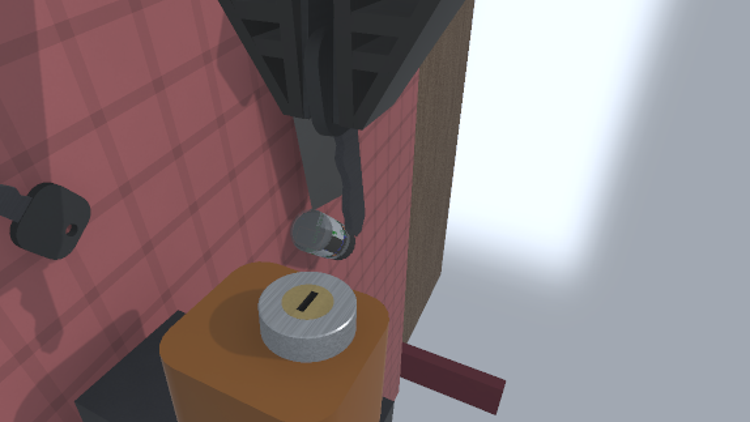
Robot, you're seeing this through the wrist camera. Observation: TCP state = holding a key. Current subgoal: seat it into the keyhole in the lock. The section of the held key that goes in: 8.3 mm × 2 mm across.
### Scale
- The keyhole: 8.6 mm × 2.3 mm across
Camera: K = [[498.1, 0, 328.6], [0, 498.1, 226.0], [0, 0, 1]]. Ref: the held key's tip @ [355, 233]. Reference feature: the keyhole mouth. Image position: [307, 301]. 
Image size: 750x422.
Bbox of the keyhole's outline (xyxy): [295, 290, 318, 312]
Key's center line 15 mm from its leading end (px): [349, 174]
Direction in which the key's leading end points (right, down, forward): [0.12, 0.86, 0.50]
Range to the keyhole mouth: 13.7 cm
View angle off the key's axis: 59 degrees
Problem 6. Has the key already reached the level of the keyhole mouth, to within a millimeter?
No
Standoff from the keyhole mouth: 25.8 mm
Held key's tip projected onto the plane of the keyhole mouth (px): [352, 314]
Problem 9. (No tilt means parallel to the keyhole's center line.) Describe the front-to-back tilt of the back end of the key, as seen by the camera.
Leaning away from the camera
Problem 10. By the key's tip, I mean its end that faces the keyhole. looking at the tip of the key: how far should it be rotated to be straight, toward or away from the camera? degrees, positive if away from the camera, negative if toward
+3°
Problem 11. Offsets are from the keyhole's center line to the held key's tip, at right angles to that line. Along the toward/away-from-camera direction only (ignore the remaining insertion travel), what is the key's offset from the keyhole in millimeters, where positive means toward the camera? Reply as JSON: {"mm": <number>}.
{"mm": 4.9}
